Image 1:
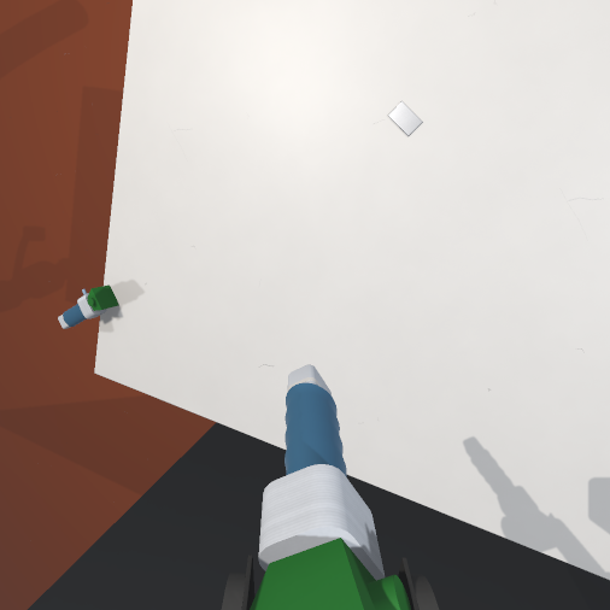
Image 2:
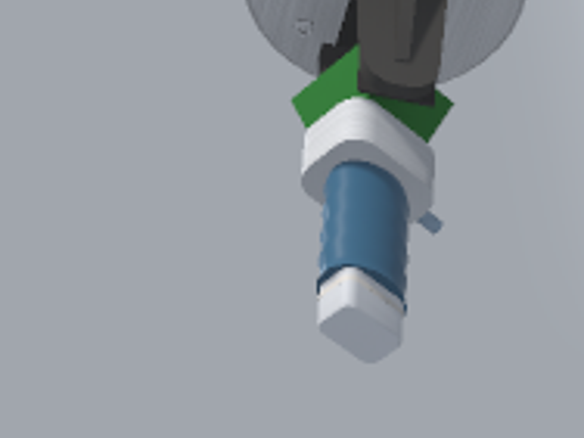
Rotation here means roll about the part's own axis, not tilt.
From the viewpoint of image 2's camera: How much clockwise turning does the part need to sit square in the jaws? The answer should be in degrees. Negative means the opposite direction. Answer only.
-30

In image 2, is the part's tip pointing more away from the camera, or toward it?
toward

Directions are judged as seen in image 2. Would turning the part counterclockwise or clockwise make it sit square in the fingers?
counterclockwise

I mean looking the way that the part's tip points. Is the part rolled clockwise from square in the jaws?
no
